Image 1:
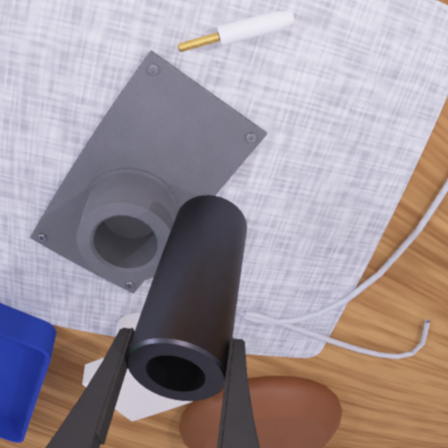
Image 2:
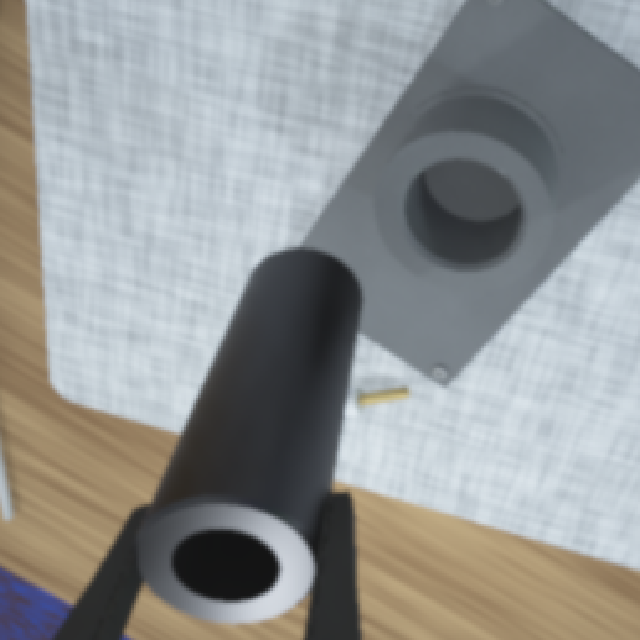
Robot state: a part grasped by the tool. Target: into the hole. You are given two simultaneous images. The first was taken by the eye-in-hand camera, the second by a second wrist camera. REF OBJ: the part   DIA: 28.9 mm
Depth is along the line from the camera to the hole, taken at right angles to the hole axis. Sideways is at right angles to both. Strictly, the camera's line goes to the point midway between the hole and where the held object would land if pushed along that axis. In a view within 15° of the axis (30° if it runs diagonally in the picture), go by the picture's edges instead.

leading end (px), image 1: (211, 225)
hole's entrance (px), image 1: (125, 245)
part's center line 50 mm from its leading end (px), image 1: (189, 315)
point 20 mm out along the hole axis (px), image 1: (120, 274)
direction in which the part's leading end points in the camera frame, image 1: [-0.02, -0.41, 0.91]
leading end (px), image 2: (304, 297)
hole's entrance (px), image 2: (461, 215)
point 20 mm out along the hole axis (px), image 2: (446, 258)
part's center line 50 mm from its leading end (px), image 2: (259, 451)
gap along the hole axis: 12.3 mm
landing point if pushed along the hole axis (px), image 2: (321, 271)
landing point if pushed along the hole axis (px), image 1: (210, 209)

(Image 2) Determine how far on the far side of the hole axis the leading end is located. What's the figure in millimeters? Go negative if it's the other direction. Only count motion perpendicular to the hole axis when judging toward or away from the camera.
33.9

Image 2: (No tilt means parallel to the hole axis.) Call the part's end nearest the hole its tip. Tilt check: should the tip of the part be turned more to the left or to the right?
right

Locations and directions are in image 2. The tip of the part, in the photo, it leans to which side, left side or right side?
left

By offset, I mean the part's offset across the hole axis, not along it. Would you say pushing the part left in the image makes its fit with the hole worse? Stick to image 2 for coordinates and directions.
Yes

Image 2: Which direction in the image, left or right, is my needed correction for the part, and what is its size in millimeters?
Right, 25.3 mm

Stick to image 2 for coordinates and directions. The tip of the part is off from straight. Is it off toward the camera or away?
away

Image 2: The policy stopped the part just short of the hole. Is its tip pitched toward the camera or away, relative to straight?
Its tip is pitched away from the camera.

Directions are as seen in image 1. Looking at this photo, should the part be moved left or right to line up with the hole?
It should be moved left.
